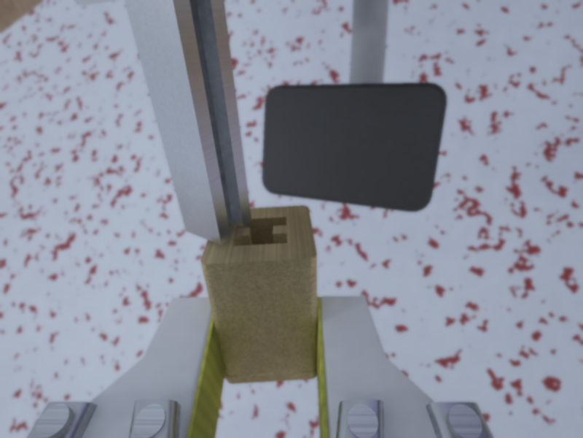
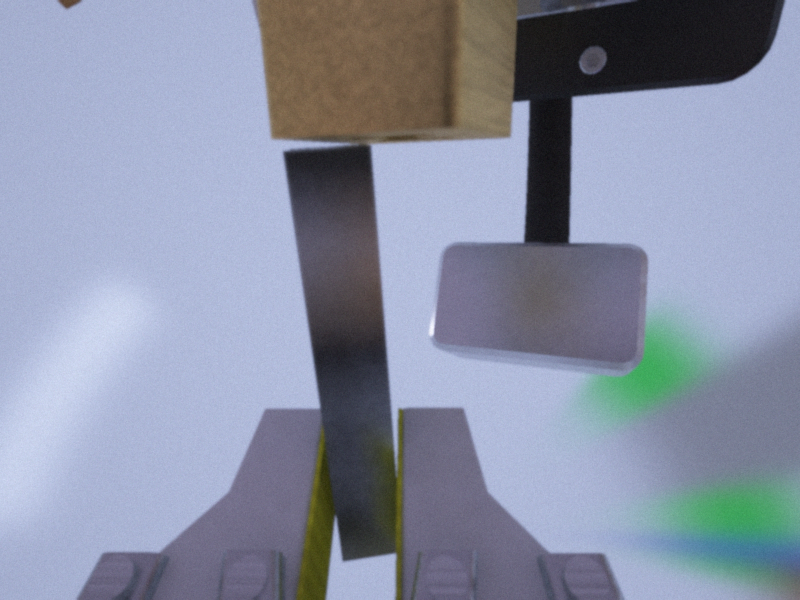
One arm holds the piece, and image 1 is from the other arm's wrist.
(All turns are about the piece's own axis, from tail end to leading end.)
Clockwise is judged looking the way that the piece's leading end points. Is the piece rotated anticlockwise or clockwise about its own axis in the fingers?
clockwise
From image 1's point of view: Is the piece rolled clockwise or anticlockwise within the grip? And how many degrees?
8° clockwise
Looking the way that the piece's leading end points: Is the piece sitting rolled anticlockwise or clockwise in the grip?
clockwise
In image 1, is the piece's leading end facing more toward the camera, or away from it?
away
